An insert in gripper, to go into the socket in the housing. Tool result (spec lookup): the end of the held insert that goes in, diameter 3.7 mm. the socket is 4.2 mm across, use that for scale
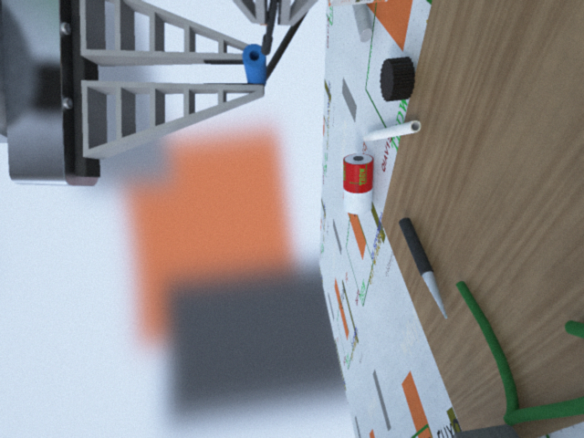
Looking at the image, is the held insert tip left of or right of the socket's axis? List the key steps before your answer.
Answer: Tip at (265, 52), socket at (254, 55)
Gap along the axis ≈ 10.0 mm
Pushed straight in, it lands at (265, 61)
Its miss has a component of 11.2 px right
Scale that way ≈ 2.42 px/mm
Offset = 11.2 / 2.42 = 4.6 mm
Final answer: right
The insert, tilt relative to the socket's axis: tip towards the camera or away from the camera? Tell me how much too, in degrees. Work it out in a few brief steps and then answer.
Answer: Tip at (265, 52)
20 mm back along its center line: (270, 20)
If it were straight, that would be at (265, 29)
The difference has a component of 8.7 px away from the camera
At about 3.17 px/mm, that's 8.7 / 3.17 = 2.7 mm
Its back end leans asin(2.7 / 20) = 8° that way, so its tip points towards the camera
Final answer: towards, 8°
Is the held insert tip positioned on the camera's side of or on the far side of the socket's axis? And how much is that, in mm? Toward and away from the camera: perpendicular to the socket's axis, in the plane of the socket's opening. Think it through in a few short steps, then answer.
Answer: Tip at (265, 52), socket at (254, 55)
Gap along the axis ≈ 10.0 mm
Pushed straight in, it lands at (265, 61)
Its miss has a component of 6.3 px towards the camera
Scale that way ≈ 2.51 px/mm
Offset = 6.3 / 2.51 = 2.5 mm
Final answer: camera's side, 2.5 mm
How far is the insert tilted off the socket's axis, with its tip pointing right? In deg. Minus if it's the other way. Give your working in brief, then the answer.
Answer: Tip at (265, 52)
20 mm back along its center line: (270, 20)
If it were straight, that would be at (265, 29)
The difference has a component of 6.4 px right
At about 3.03 px/mm, that's 6.4 / 3.03 = 2.1 mm
Its back end leans asin(2.1 / 20) = 6° that way, so its tip points left
Final answer: -6
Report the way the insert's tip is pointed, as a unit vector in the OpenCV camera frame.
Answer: [-0.16, 0.05, 0.99]
